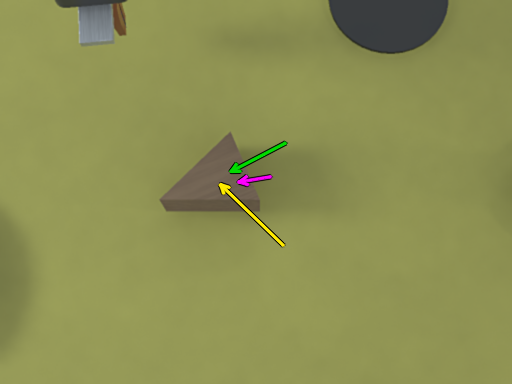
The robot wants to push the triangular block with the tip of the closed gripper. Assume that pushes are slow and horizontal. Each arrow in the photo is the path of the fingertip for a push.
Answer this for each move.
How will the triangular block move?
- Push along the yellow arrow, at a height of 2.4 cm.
It slides, and turns counterclockwise by about 30° (seen from above).
